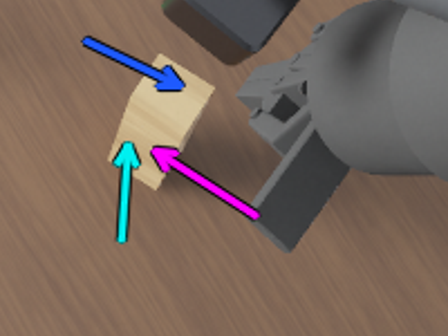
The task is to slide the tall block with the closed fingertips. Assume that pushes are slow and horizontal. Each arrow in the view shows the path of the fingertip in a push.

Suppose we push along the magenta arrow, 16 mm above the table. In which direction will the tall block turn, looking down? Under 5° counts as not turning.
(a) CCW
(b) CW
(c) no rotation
c
